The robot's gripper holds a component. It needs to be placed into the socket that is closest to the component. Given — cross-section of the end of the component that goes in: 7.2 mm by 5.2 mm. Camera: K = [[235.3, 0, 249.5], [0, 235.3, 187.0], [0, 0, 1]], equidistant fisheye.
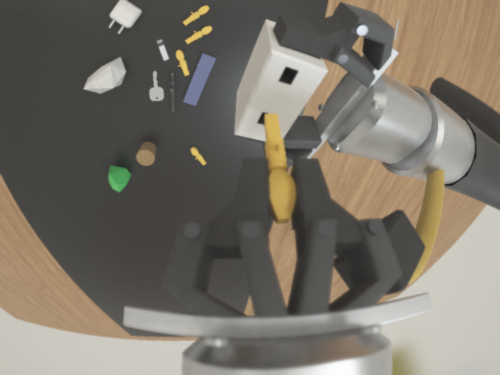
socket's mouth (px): [265, 119]
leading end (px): [270, 119]
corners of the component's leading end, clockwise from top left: [264, 113], [277, 113], [276, 125], [264, 125]
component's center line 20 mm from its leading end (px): [276, 159]
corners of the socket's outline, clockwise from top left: [262, 111], [274, 114], [267, 125], [256, 123]
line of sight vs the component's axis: 46°
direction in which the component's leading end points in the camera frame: [-0.05, -0.88, 0.46]
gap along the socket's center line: 7.4 mm
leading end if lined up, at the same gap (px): [266, 130]
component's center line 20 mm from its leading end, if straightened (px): [273, 158]
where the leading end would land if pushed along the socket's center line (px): [269, 108]

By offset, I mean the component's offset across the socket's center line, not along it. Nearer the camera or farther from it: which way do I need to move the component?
Farther from it.

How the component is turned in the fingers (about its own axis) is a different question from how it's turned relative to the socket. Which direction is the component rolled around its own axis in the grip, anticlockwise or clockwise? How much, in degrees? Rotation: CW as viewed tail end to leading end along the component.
0°

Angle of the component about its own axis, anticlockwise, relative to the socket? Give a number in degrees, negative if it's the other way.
19

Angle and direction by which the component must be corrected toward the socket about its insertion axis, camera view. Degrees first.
19° clockwise

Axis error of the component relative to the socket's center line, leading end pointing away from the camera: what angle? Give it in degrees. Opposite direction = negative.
-2

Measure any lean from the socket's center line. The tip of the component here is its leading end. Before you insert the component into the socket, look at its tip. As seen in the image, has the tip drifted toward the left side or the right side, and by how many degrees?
The left side, 2 degrees

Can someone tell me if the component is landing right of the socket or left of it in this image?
It's landing right of it.

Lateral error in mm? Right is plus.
2.3 mm
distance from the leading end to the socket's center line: 6.9 mm
